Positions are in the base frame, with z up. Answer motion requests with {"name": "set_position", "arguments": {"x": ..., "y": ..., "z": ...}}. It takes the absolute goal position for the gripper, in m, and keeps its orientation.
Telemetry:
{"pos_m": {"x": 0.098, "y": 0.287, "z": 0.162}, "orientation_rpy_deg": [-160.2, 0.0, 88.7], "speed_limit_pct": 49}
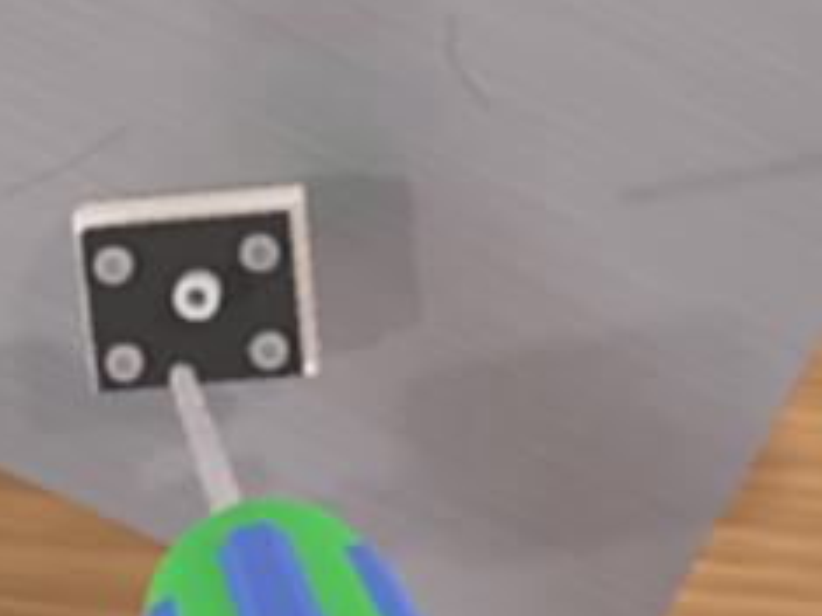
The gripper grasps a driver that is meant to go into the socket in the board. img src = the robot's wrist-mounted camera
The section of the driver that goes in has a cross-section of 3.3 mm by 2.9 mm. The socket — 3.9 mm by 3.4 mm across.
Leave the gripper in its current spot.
{"name": "set_position", "arguments": {"x": 0.098, "y": 0.287, "z": 0.162}}
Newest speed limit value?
49%
